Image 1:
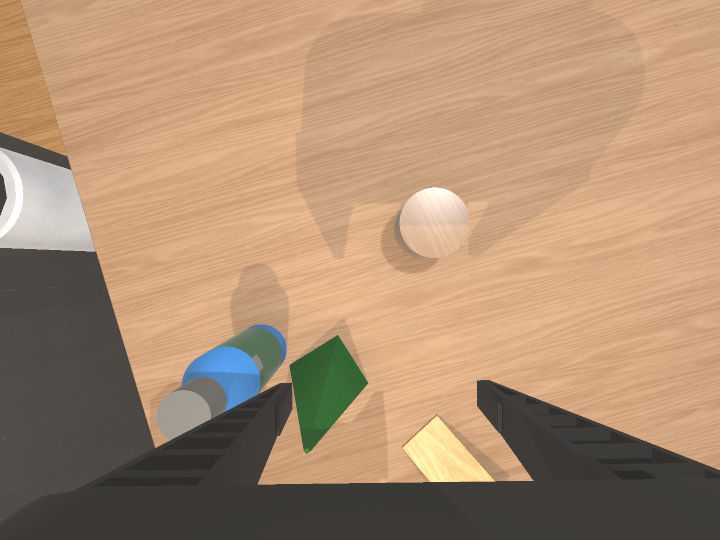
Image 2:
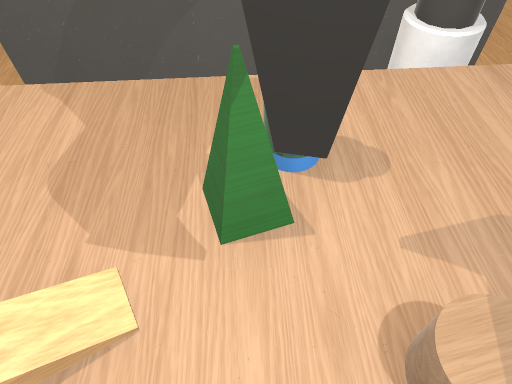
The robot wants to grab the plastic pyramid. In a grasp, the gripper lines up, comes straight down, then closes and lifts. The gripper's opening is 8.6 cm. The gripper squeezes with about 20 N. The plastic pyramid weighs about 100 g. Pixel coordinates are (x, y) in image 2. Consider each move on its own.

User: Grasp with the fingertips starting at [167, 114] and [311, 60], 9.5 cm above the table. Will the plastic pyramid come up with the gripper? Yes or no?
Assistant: Yes

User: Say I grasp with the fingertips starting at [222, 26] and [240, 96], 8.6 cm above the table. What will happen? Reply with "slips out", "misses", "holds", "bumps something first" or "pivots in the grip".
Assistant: bumps something first

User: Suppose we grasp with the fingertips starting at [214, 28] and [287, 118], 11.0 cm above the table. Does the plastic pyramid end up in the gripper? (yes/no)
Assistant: yes

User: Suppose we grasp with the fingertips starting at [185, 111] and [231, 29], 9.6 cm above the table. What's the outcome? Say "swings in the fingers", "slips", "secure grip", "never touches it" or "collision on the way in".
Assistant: never touches it

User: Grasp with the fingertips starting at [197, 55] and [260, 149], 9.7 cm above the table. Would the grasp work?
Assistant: Yes.

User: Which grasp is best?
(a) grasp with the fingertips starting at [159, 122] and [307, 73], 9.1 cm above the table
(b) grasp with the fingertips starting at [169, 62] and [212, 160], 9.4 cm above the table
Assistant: (a)

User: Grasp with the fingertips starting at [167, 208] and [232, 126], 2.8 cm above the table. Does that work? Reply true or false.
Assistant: false

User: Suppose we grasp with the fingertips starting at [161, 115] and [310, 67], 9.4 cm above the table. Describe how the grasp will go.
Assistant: It's held firmly, and lifts cleanly.

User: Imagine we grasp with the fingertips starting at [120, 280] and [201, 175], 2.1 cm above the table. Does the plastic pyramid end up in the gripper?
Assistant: No.
